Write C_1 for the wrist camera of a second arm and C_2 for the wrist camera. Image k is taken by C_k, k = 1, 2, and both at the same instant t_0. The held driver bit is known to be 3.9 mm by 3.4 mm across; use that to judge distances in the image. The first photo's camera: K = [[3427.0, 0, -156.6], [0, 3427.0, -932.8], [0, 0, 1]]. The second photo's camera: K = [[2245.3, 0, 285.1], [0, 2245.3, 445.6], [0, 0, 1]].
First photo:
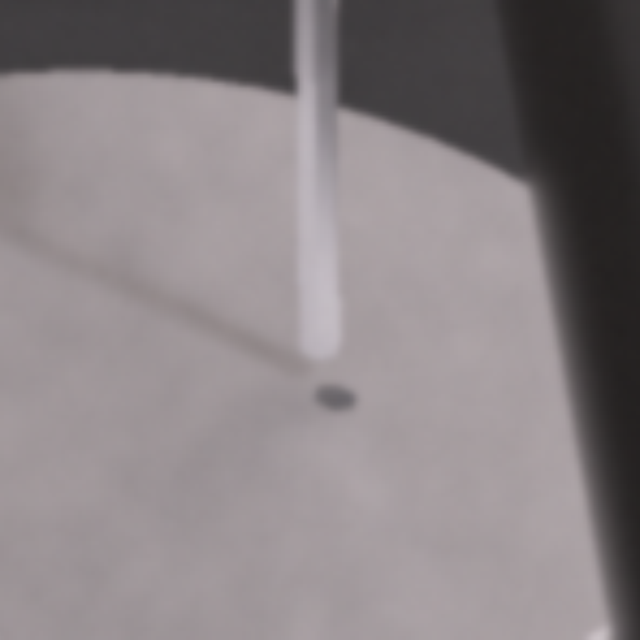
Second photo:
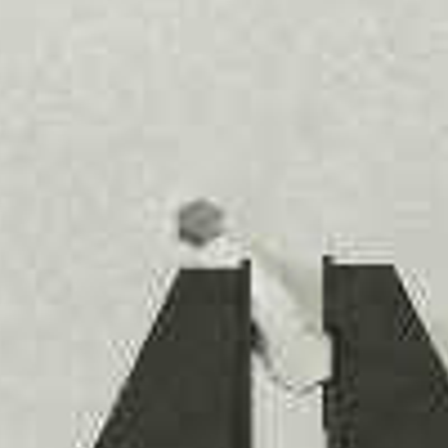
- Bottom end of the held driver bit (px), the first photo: (319, 347)
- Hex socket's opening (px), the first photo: (334, 397)
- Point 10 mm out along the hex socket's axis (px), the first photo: (346, 301)
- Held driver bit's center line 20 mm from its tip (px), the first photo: (317, 166)
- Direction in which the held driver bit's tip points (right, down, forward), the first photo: [0.05, 0.95, 0.31]
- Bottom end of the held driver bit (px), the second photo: (224, 258)
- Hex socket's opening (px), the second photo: (199, 224)
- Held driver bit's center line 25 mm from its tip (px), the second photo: (249, 291)
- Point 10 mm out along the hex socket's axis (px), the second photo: (195, 251)
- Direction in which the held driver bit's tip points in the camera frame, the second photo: [-0.10, -0.18, 0.98]
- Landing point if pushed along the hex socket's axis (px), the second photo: (225, 248)
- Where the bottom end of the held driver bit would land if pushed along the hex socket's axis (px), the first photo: (315, 380)

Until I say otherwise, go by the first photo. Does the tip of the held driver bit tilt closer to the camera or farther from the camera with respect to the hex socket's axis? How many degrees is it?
7 degrees farther

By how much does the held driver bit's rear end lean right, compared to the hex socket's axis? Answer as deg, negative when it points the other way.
-6

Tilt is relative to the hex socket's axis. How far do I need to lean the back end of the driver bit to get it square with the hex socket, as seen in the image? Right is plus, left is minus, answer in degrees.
6°

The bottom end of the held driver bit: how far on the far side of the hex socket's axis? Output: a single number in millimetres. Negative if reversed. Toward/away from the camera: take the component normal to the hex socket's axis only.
2.2

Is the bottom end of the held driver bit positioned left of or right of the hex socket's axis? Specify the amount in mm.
2.0 mm left

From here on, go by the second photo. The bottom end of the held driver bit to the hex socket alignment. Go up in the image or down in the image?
Up

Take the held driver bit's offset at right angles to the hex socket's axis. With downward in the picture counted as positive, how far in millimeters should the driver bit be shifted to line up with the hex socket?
-2.0 mm
